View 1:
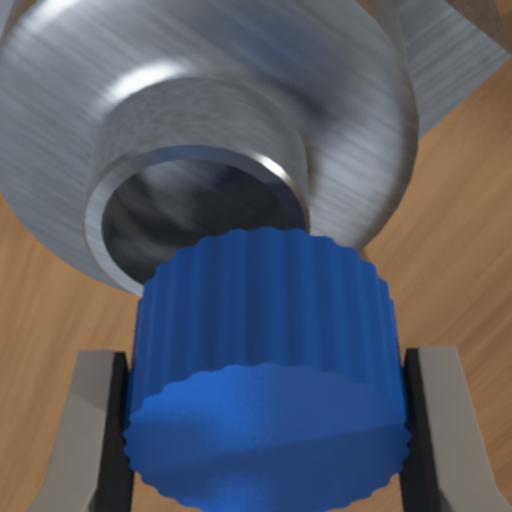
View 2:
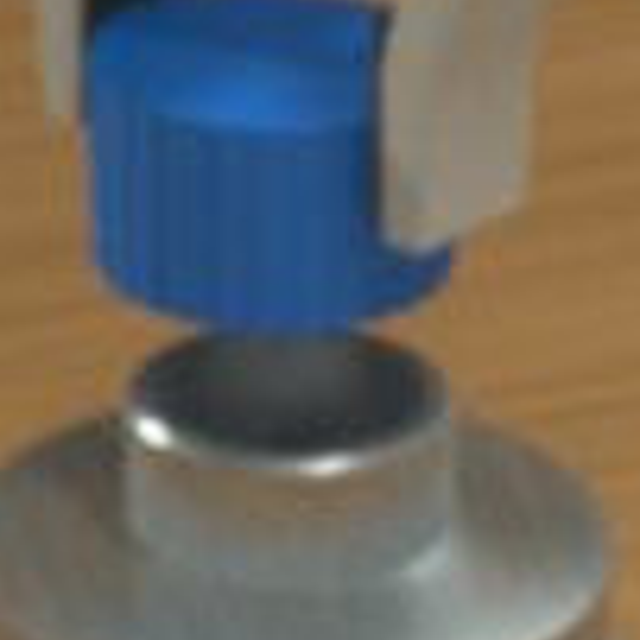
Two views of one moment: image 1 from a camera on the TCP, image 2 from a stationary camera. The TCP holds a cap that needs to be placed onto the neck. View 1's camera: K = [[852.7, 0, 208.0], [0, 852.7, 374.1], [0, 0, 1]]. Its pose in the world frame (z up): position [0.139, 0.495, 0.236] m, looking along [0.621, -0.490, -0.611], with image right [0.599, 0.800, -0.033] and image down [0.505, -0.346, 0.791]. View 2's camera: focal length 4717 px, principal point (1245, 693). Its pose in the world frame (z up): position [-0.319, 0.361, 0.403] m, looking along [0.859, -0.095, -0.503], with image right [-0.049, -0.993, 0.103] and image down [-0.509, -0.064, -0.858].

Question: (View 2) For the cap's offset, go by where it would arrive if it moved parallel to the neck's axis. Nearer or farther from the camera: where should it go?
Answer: nearer
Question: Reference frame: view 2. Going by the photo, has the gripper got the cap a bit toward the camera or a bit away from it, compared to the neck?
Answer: A bit away from the camera, 16.2 mm.
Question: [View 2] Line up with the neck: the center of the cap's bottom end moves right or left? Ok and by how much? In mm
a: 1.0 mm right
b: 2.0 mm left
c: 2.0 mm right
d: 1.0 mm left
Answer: c
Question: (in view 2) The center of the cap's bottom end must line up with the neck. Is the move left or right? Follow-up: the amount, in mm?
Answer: right, 2.0 mm
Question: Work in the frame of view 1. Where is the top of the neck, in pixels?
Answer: (195, 235)
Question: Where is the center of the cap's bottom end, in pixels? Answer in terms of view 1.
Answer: (264, 321)
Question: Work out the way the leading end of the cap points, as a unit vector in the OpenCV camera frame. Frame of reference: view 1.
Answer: [0.03, -0.79, 0.61]
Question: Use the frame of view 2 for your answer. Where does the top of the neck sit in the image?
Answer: (290, 390)
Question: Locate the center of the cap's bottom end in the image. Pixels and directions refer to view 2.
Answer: (274, 255)
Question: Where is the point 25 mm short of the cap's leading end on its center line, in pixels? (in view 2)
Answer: (274, 75)
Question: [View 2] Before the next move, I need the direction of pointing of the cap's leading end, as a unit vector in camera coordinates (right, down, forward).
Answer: [-0.10, 0.86, 0.50]
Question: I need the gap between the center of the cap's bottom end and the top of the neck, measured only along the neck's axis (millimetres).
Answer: 11.1 mm
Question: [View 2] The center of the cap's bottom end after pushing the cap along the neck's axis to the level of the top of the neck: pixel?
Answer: (274, 332)
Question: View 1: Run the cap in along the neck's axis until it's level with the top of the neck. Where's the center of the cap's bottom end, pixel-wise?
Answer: (263, 277)
